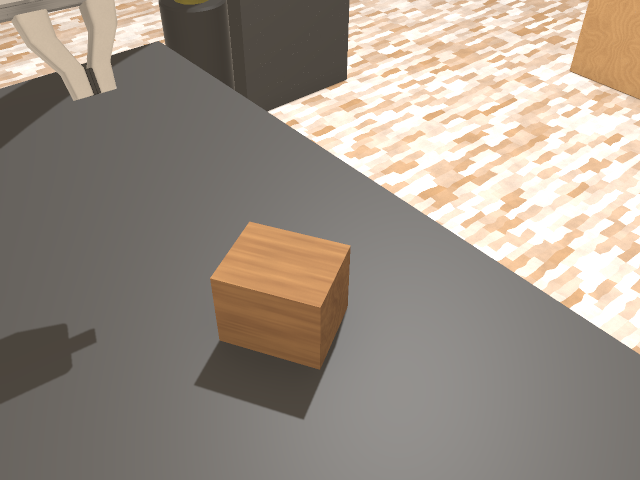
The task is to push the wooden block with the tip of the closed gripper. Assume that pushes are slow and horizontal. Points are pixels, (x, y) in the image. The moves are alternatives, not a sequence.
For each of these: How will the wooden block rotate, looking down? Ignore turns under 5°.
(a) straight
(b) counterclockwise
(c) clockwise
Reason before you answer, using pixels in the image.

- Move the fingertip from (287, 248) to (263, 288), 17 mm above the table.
Center of mass: (283, 293)
Looking along the push, its line passes 20 mm right of the center of mass.
Pushing on the right turns it counterclockwise.
Answer: b

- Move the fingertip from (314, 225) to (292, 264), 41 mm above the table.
Center of mass: (283, 293)
The line of the push goes through the center of mass.
That leaves almost no lever to turn it.
Answer: a
